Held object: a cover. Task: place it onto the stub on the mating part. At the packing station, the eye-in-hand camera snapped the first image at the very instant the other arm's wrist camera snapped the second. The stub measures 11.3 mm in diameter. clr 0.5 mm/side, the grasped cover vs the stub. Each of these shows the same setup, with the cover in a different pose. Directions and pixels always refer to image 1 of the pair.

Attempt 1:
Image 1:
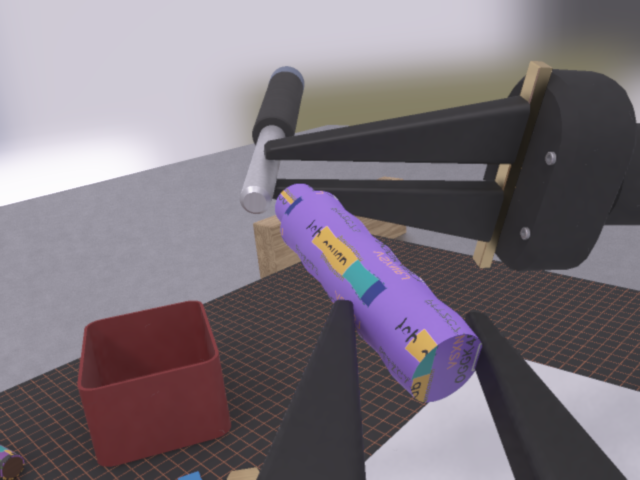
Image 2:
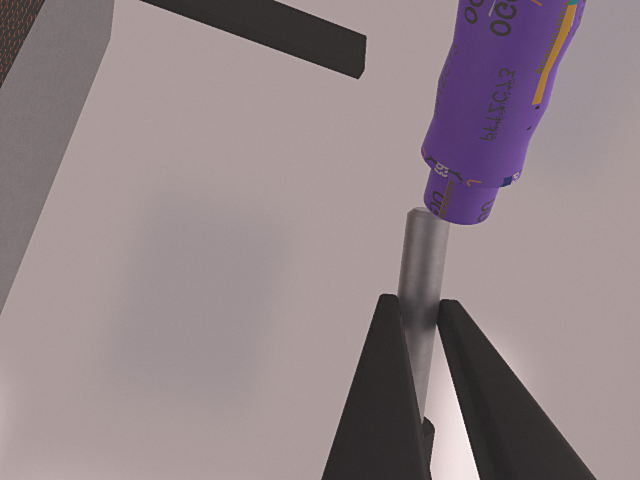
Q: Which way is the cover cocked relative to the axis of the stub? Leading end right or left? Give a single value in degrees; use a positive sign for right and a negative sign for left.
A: -28
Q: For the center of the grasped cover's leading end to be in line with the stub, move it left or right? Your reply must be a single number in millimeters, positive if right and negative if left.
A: -13.9
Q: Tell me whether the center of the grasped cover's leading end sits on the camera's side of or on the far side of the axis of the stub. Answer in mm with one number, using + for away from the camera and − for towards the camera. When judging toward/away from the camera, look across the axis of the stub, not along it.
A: -4.8

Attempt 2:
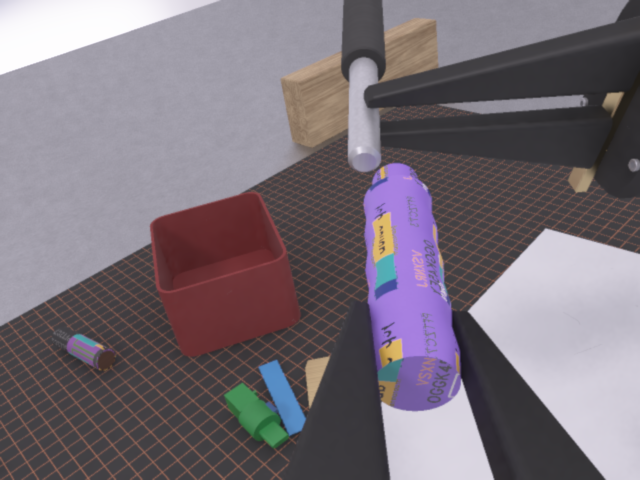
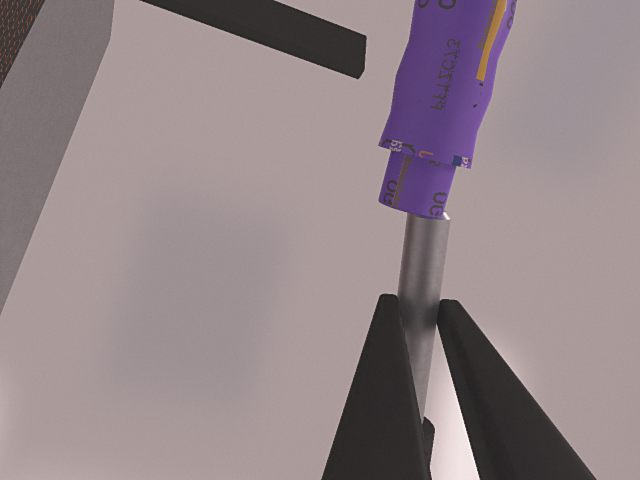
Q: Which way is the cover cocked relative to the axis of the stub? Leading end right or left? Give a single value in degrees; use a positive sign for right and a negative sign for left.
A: -1
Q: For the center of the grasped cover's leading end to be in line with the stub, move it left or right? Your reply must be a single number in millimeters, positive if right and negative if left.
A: -10.3
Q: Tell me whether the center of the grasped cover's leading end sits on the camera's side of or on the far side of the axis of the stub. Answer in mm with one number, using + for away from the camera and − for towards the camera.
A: 8.7

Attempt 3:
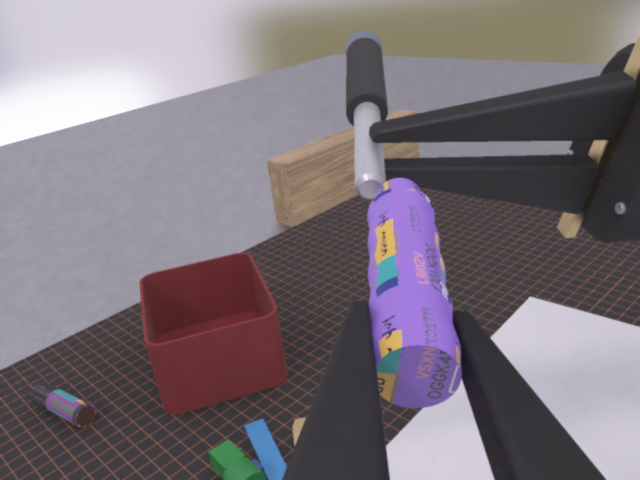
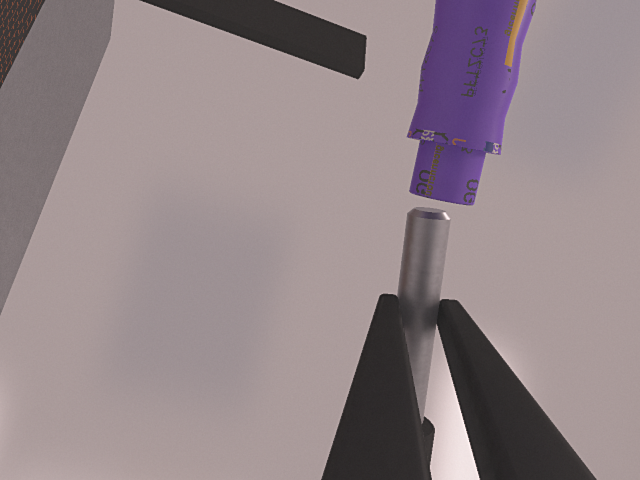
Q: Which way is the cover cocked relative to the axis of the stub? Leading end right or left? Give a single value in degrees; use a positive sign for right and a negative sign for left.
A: 1
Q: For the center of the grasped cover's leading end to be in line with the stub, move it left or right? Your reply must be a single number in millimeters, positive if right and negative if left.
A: -9.7
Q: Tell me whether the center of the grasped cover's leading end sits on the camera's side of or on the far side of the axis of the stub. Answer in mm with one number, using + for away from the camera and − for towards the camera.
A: 1.8
